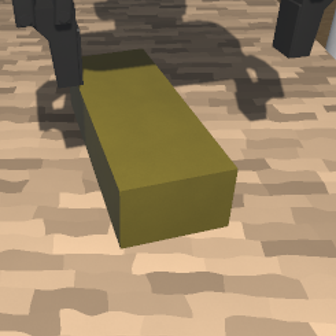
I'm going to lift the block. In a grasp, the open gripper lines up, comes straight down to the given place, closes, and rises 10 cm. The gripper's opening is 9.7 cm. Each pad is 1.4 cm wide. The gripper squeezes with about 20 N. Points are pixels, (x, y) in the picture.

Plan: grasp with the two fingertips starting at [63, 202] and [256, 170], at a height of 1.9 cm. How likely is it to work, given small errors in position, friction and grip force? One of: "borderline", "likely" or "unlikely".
likely
